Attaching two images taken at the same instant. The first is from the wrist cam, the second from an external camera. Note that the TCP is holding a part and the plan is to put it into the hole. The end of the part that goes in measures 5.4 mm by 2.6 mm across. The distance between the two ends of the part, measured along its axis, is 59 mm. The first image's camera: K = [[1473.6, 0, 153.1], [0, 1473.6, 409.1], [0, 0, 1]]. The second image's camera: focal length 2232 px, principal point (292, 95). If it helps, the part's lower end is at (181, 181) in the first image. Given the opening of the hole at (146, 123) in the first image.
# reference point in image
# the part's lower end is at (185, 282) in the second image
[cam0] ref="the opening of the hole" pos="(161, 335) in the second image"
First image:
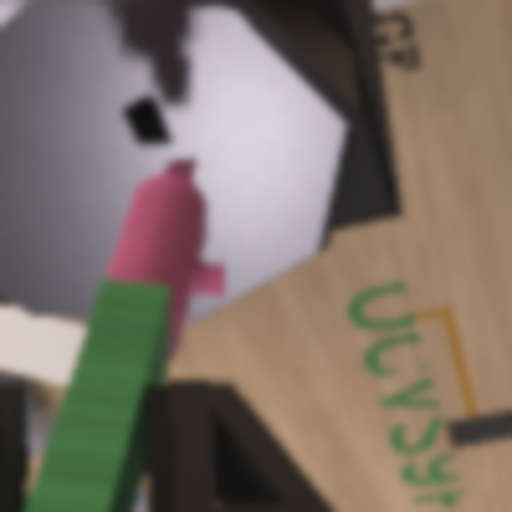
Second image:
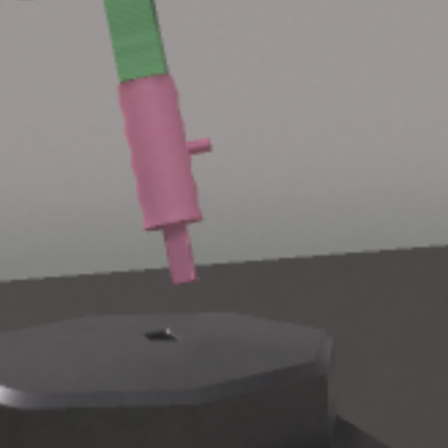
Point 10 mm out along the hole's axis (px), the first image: (146, 200)
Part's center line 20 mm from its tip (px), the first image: (142, 311)
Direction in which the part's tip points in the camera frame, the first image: [0.16, -0.62, 0.76]
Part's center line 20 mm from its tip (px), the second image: (150, 107)
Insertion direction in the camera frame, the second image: [0.04, 0.99, 0.10]
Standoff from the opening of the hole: 6.1 mm
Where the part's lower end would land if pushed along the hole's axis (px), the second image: (188, 337)
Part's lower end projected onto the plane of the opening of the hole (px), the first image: (180, 135)
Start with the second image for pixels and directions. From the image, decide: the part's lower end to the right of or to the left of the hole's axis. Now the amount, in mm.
Right, 3.0 mm
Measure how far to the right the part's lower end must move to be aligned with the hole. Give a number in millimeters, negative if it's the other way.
-3.0
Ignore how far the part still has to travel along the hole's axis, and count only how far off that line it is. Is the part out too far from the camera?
No
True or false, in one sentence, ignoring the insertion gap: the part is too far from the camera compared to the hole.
False, it is not too far from the camera.
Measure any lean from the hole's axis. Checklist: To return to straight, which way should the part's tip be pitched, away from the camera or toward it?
The tip should be pitched 13° away from the camera.
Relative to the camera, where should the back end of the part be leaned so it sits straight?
Toward the camera
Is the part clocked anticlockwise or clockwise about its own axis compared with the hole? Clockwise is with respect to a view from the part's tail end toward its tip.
Clockwise
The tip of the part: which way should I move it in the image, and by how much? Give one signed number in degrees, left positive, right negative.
8°
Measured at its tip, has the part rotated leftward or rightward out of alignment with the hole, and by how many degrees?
Rightward, 8°
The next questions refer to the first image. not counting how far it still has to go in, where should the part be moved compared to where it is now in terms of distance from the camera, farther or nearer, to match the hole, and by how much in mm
nearer, 1.4 mm
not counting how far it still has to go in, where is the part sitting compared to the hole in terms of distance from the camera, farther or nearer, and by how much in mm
farther, 1.4 mm
